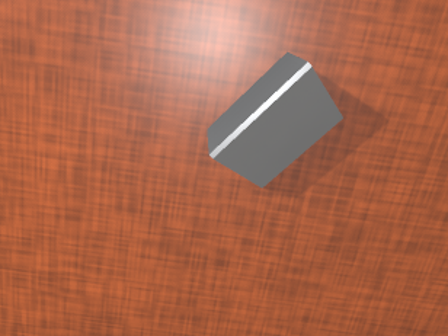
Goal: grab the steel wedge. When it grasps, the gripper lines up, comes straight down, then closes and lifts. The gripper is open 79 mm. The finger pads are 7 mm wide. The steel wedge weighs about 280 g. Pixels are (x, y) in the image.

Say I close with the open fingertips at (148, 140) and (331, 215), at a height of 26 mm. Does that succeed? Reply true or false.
false
